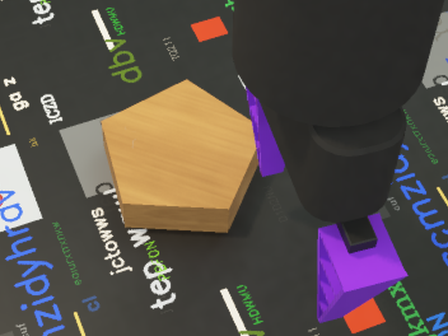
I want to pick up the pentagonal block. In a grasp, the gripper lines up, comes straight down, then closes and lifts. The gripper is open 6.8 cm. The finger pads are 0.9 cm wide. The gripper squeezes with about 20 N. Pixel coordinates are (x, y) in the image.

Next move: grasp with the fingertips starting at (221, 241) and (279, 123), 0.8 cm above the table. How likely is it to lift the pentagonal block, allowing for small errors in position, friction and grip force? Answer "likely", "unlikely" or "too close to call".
too close to call
